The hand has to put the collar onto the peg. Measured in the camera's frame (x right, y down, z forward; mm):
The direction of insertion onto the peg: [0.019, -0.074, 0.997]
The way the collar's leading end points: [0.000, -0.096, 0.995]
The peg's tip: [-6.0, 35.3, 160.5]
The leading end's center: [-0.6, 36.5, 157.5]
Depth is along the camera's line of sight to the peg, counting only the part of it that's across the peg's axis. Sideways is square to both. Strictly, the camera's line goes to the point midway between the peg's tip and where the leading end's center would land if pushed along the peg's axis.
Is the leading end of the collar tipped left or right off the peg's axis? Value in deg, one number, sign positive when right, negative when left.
-1.3

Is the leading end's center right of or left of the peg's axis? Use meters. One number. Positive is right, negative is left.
0.006

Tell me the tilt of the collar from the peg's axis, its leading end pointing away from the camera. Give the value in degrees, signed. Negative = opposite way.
-1.1
